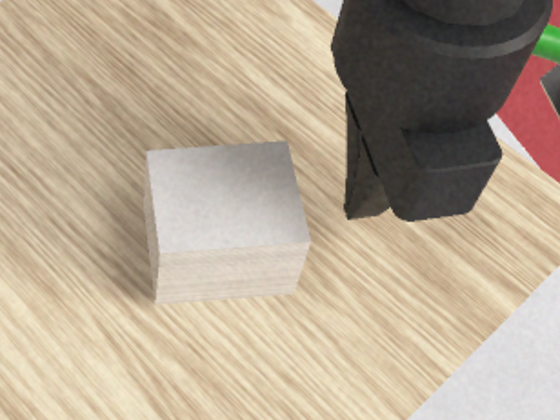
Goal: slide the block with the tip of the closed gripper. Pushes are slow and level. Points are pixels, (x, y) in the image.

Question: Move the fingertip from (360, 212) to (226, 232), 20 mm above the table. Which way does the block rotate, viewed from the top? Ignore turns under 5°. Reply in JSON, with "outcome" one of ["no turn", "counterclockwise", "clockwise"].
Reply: {"outcome": "no turn"}
